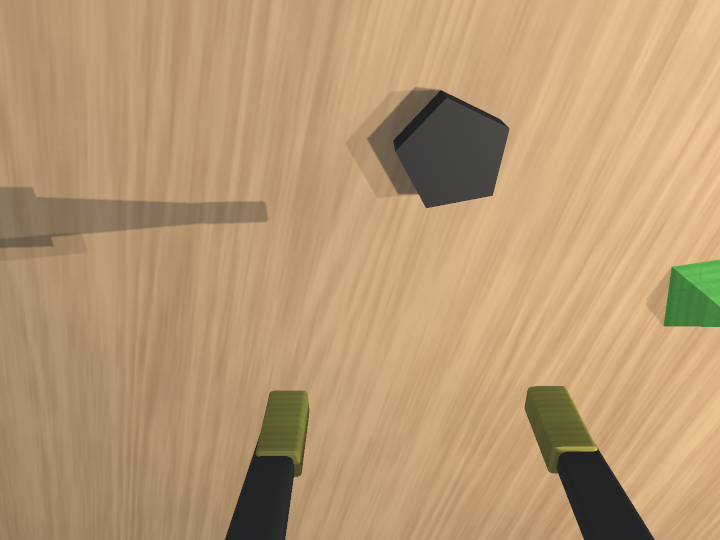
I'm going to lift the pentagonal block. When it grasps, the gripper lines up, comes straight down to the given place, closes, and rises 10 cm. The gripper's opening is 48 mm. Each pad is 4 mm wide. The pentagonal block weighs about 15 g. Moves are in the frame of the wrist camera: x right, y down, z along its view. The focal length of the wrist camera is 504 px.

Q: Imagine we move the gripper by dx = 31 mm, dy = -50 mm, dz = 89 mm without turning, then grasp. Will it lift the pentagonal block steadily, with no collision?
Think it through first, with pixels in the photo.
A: Open fingertips: (408, 217) and (529, 214)
Their height above the table: 8 mm
Way in: clear.
Between the pads: nothing. They close 4 mm to the side of it.
Answer: No.
